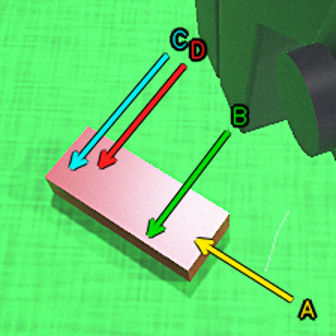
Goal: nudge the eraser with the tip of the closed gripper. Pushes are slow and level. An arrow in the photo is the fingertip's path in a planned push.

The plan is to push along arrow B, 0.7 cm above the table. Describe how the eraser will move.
It slides, and turns clockwise by about 40° (seen from above).
